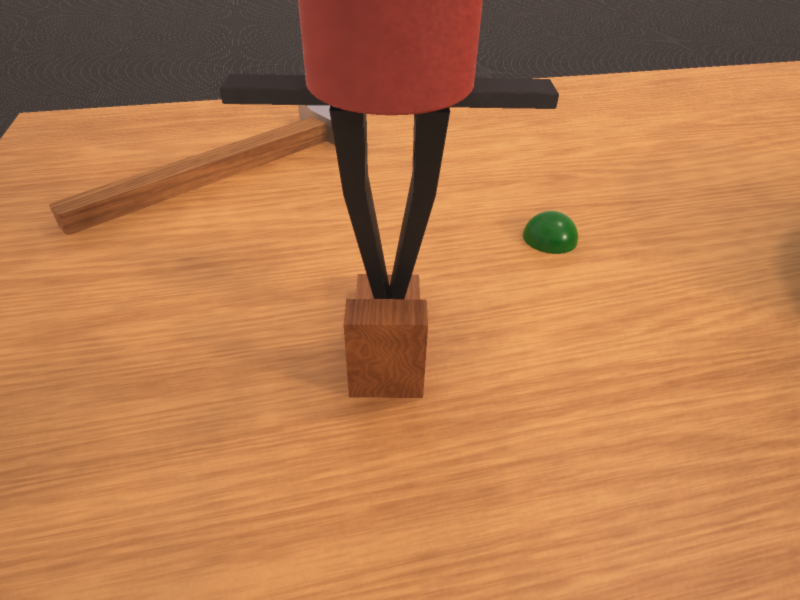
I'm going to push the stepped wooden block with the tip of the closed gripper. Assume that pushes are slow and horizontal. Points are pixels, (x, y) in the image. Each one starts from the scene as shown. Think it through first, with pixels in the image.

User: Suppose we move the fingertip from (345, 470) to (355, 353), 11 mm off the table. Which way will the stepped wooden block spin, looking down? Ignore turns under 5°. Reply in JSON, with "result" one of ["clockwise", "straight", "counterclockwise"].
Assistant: Center of mass: (386, 334)
Looking along the push, its line passes 16 mm left of the center of mass.
Pushing on the left turns it clockwise.
Answer: {"result": "clockwise"}

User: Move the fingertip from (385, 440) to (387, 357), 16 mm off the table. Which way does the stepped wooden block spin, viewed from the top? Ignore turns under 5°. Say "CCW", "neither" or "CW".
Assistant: Center of mass: (386, 334)
The line of the push goes through the center of mass.
That leaves almost no lever to turn it.
Answer: neither

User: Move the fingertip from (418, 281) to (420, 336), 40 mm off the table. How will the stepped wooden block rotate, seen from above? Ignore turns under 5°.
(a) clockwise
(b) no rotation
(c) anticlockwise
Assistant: Center of mass: (386, 334)
Looking along the push, its line passes 15 mm left of the center of mass.
Pushing on the left turns it clockwise.
Answer: a

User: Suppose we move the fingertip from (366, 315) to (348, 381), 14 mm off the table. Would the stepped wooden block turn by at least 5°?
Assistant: Center of mass: (386, 334)
Looking along the push, its line passes 13 mm right of the center of mass.
Pushing on the right turns it counterclockwise.
Answer: Yes

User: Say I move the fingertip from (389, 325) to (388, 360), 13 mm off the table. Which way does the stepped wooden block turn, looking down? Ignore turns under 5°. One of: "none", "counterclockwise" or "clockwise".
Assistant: Center of mass: (386, 334)
Looking along the push, its line passes 1 mm left of the center of mass.
That leaves almost no lever to turn it.
Answer: none

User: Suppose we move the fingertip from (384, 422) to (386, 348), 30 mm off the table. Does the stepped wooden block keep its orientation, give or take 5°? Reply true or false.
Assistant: Center of mass: (386, 334)
The line of the push goes through the center of mass.
That leaves almost no lever to turn it.
Answer: true

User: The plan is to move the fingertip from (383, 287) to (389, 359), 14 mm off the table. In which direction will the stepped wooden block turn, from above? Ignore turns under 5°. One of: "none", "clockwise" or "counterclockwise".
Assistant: Center of mass: (386, 334)
The line of the push goes through the center of mass.
That leaves almost no lever to turn it.
Answer: none

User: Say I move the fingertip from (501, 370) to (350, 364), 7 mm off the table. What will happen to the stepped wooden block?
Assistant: Center of mass: (386, 334)
Looking along the push, its line passes 13 mm left of the center of mass.
Pushing on the left turns it clockwise.
Answer: It slides, and turns clockwise by about 50° (seen from above).
